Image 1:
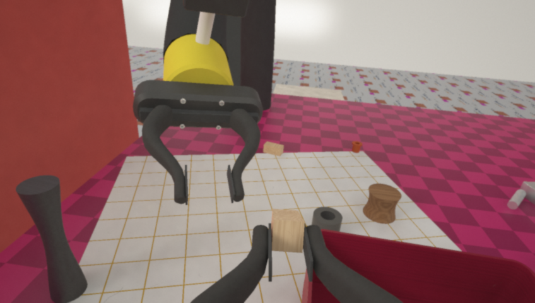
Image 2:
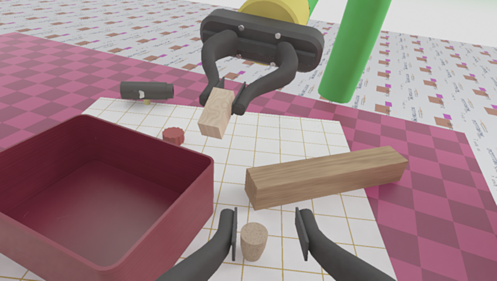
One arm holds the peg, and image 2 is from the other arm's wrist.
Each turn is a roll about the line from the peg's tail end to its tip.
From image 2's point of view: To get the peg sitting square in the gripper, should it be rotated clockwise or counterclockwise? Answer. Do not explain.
clockwise

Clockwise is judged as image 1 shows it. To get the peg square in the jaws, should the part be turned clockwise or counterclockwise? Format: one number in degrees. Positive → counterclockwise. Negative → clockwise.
4.1
